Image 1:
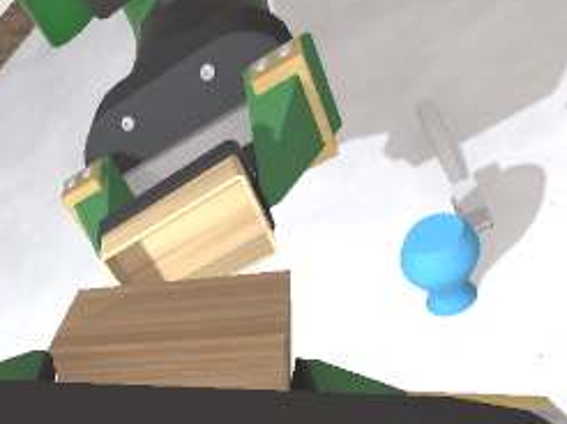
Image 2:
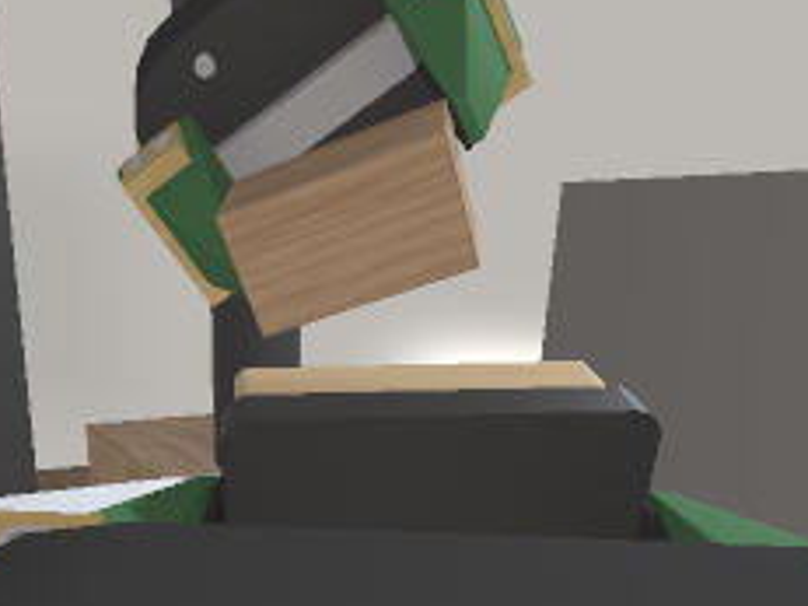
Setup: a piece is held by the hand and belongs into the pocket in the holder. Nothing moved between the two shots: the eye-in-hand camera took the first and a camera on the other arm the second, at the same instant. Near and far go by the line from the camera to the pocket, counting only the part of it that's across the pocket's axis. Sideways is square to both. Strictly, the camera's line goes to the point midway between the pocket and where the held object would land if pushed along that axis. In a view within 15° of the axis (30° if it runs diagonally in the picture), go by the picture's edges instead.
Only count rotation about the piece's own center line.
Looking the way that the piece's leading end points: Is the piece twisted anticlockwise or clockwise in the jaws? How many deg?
Anticlockwise, 12°

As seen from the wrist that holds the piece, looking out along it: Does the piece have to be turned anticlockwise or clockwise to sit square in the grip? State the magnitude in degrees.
Clockwise, 12°
